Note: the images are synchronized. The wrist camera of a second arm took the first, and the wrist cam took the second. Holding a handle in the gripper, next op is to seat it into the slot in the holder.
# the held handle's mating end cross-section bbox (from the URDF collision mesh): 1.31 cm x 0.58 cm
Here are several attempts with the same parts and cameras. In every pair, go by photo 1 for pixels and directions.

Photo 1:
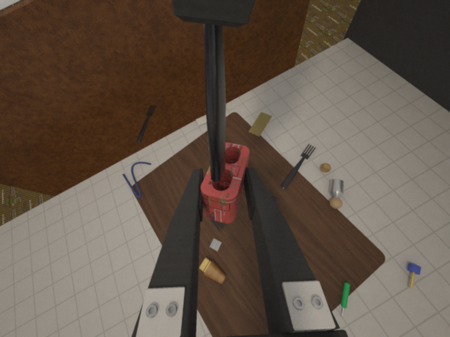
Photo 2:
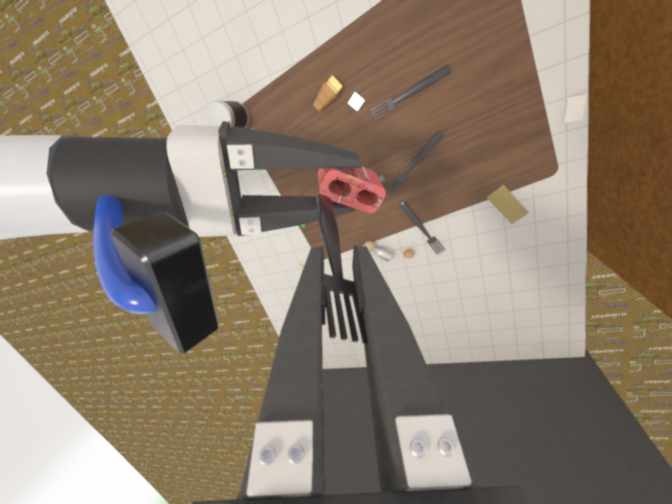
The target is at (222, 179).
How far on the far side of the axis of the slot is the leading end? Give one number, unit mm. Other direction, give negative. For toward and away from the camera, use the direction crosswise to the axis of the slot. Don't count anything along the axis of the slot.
-16

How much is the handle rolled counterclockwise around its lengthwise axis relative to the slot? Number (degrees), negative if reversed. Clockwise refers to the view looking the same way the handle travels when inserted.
-2

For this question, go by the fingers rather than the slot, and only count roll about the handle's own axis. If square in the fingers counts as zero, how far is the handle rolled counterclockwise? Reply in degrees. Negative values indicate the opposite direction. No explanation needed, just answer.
-25

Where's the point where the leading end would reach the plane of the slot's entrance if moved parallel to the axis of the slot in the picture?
(219, 198)

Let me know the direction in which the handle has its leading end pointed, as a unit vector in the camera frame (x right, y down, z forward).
[0.01, 0.68, 0.74]

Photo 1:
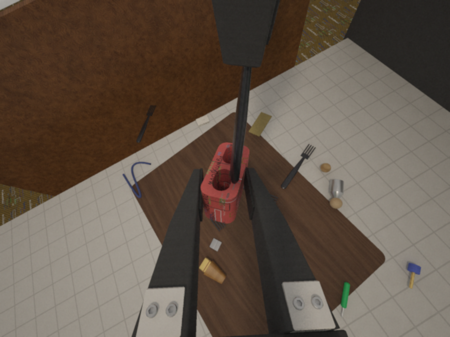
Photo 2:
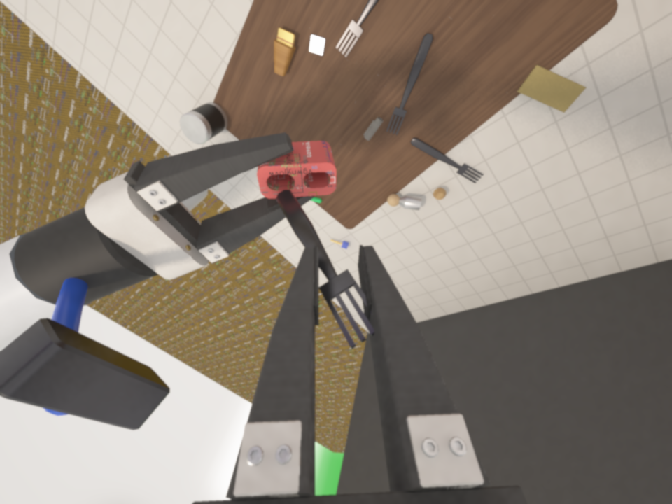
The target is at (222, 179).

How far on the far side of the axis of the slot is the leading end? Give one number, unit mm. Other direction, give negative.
-2

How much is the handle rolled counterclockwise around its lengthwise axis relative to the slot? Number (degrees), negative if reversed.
22

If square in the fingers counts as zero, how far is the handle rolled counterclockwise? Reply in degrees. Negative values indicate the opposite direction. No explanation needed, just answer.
22

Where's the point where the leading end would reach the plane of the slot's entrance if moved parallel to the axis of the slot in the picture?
(233, 181)

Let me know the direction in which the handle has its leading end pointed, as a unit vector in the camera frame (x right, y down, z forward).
[-0.06, 0.85, 0.52]

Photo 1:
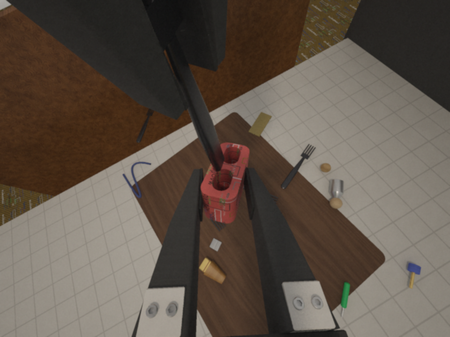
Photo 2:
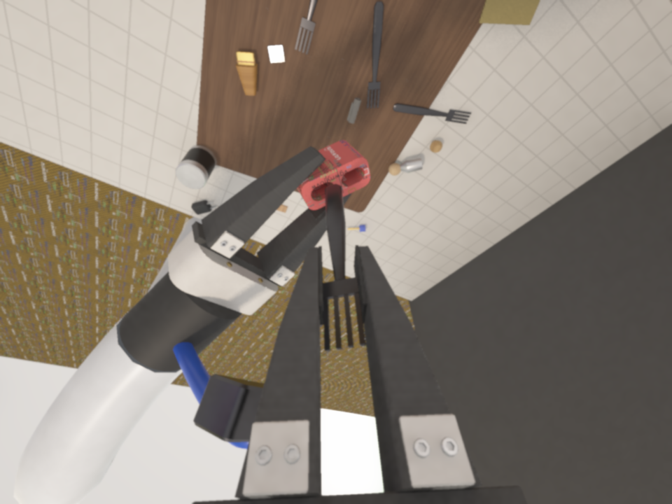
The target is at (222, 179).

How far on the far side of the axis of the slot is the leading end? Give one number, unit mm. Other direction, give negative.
9

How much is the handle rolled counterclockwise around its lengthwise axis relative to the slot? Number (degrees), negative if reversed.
-3

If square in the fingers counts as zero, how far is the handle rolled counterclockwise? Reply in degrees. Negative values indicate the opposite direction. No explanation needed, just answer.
13

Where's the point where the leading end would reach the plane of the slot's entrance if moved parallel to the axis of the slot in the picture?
(220, 170)

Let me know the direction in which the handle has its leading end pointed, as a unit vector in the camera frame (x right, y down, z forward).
[0.15, 0.40, 0.90]
